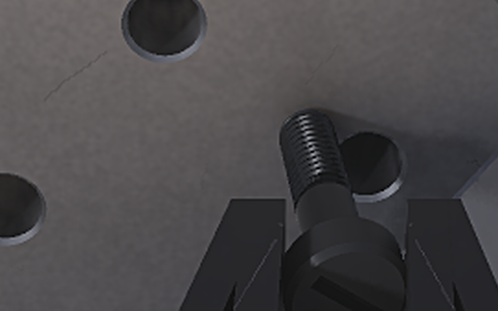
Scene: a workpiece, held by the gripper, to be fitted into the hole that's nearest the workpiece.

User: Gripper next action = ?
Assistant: Tilt the workpiece's back end 7.8° left and 4.0° to the near side, pivoting on its tip. Move the workpiece 5.2 mm right and 4.2 mm to the far side. Then slide it straight in.
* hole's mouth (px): [367, 166]
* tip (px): [306, 132]
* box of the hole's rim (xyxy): [331, 135, 402, 198]
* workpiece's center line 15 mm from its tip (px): [333, 240]
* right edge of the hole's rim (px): [402, 164]
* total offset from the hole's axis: 6.7 mm
